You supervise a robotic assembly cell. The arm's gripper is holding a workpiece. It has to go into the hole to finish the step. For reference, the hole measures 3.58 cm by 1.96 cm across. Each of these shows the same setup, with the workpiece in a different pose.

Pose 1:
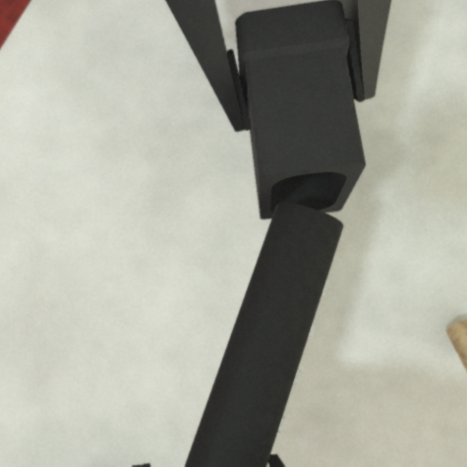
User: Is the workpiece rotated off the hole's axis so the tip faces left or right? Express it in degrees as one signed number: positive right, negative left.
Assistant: 25
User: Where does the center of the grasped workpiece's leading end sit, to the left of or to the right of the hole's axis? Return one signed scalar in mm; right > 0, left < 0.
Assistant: -1
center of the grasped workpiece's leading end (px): (305, 224)
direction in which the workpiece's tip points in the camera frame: [0.35, -0.92, 0.19]

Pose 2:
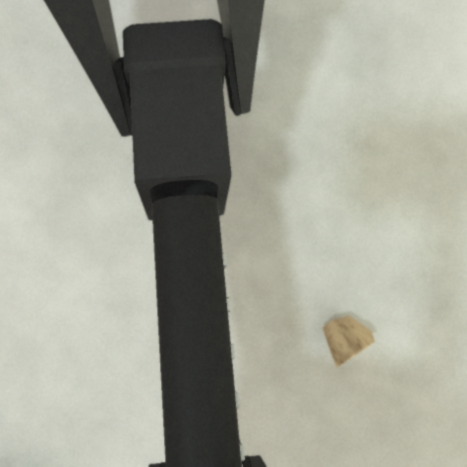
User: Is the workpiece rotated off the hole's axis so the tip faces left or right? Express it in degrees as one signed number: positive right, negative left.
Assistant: 0
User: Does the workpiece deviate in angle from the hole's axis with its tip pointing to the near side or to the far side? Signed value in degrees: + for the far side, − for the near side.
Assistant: 0
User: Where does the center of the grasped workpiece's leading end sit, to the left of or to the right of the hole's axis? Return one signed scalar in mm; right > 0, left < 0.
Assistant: 0
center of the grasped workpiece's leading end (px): (185, 213)
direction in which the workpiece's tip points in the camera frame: [-0.07, -0.96, 0.26]

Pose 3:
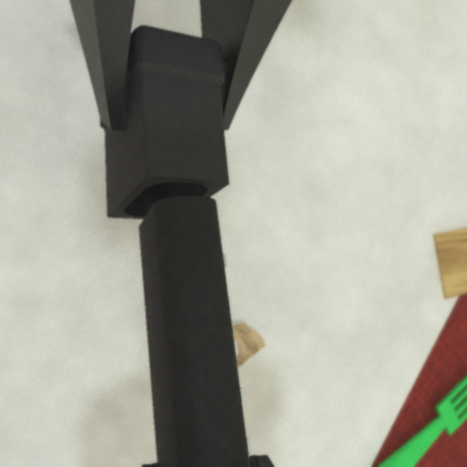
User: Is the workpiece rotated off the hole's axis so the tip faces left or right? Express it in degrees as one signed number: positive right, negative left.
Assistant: -2
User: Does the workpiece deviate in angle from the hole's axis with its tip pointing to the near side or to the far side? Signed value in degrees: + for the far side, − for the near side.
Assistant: 2
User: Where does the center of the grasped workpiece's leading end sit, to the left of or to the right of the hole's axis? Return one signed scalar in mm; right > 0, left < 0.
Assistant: 3
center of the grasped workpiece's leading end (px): (175, 215)
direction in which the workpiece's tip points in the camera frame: [-0.11, -0.95, 0.29]

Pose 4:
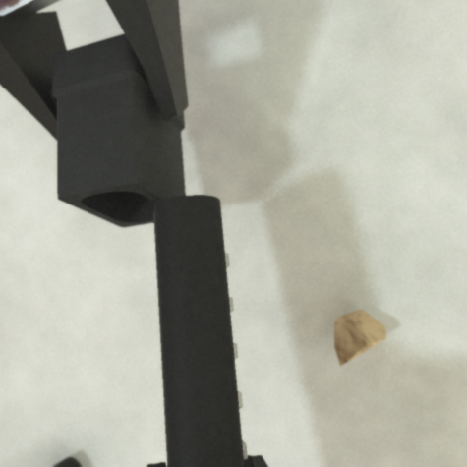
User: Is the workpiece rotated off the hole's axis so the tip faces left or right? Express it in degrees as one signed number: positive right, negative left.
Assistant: 0
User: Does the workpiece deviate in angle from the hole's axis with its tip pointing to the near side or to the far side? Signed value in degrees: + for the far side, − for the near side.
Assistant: 0
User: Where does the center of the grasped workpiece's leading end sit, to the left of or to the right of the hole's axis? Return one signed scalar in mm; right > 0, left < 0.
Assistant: 17
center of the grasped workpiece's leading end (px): (185, 213)
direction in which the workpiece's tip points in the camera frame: [-0.07, -0.96, 0.26]
